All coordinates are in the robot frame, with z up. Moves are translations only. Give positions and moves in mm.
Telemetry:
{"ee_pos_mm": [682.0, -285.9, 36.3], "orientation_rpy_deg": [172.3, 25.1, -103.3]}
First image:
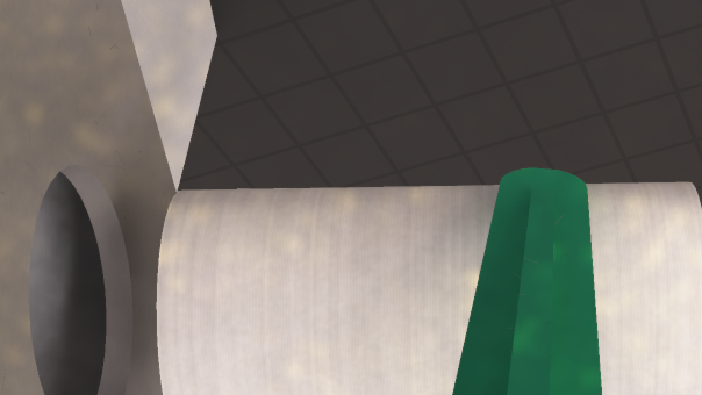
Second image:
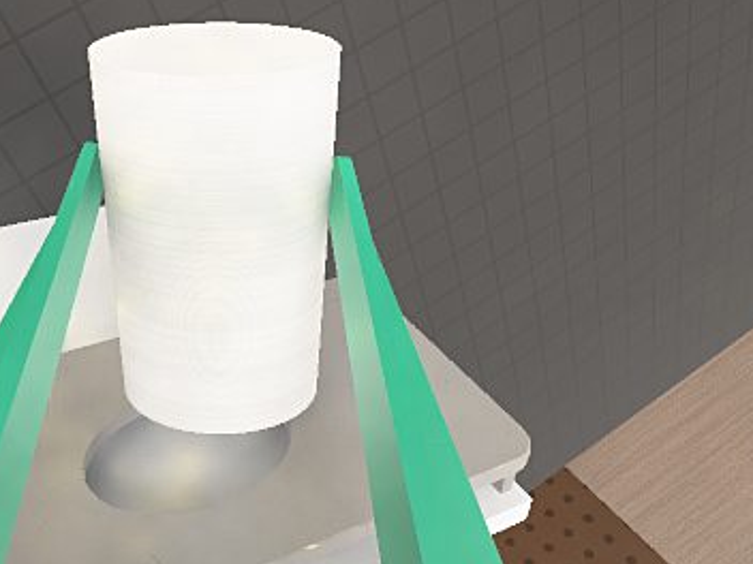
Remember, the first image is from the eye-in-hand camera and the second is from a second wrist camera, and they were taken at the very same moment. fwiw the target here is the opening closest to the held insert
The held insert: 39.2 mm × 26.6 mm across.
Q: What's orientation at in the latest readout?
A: [172.3, 25.1, -103.3]
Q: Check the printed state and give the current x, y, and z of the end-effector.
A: [682.0, -285.9, 36.3]
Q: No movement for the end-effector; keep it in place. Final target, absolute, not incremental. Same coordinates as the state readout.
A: [682.0, -285.9, 36.3]
